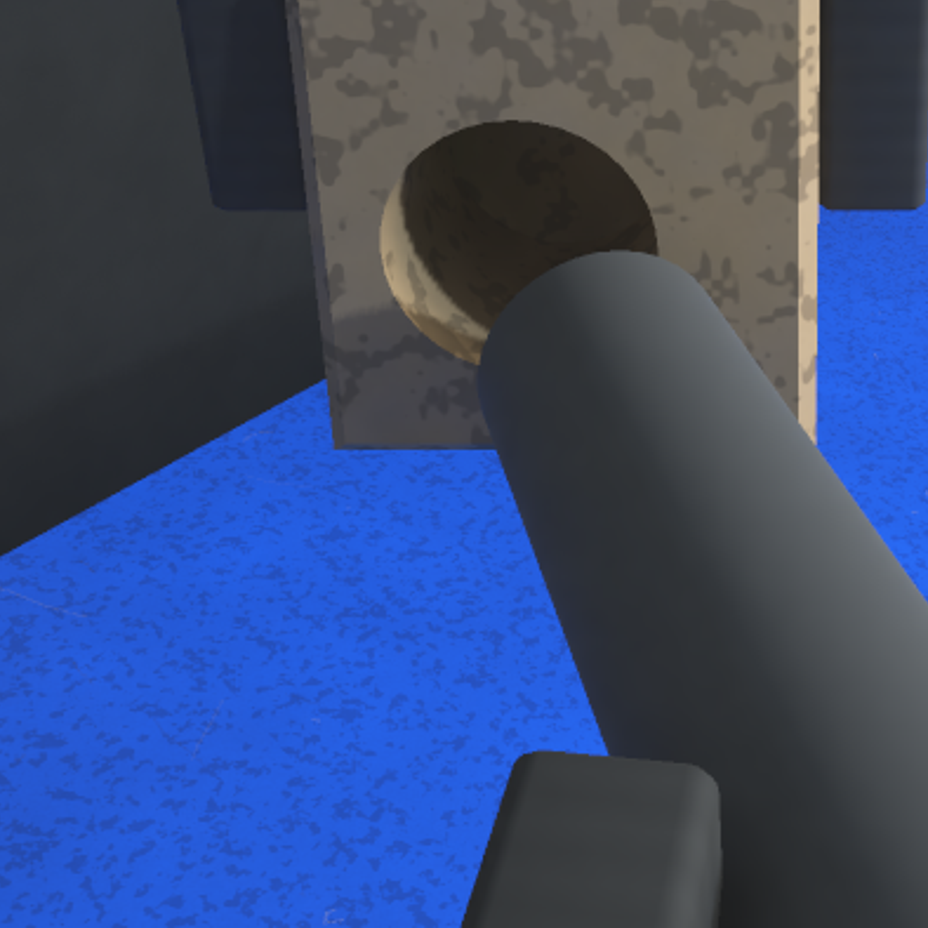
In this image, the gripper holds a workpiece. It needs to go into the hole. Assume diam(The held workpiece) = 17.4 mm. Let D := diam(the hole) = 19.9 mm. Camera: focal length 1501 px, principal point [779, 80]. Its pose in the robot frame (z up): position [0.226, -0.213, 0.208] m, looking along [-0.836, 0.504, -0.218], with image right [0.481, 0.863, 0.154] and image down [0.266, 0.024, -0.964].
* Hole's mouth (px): [519, 250]
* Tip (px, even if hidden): [595, 352]
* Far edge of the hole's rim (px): [485, 367]
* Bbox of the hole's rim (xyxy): [380, 121, 657, 372]
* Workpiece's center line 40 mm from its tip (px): [815, 766]
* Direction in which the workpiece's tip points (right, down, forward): [-0.37, -0.33, 0.87]
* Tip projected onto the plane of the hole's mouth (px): [602, 323]

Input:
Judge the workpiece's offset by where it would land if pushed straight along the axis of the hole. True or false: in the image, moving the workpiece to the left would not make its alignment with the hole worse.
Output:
True

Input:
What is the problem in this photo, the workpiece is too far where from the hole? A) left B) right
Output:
B

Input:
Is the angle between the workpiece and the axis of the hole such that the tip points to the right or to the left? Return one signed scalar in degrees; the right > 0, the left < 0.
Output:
-21

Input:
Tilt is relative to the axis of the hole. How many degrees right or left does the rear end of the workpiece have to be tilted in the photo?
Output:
21° left.

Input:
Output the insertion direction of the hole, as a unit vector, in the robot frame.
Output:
[-0.88, 0.47, 0.10]

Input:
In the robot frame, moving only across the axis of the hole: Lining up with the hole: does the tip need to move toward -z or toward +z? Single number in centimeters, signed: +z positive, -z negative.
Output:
0.48

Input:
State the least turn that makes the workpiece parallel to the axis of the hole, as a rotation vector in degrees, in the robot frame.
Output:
[-1, 2, -21]

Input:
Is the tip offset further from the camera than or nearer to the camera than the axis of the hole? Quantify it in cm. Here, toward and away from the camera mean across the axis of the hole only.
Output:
Further, 0.38 cm

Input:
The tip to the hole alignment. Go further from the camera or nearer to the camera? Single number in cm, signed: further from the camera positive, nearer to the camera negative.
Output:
-0.38
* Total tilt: 22°
